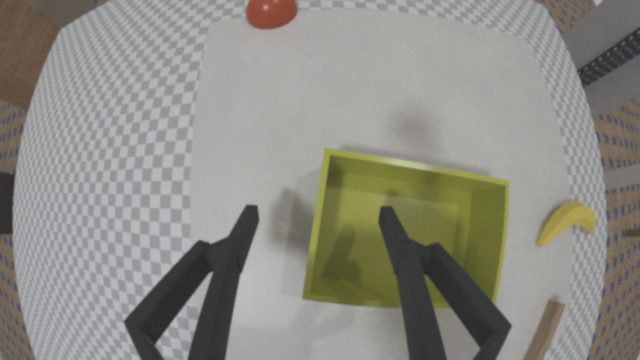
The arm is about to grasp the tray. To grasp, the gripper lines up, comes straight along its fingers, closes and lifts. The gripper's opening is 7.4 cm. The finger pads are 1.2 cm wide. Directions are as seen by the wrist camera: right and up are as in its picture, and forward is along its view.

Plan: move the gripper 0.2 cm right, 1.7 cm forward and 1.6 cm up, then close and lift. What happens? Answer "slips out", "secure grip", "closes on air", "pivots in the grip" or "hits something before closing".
secure grip

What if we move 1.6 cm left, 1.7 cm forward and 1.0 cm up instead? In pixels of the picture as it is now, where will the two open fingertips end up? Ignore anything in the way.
(241, 195) and (350, 197)

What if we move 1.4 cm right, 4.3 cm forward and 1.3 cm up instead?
(290, 189) and (384, 190)
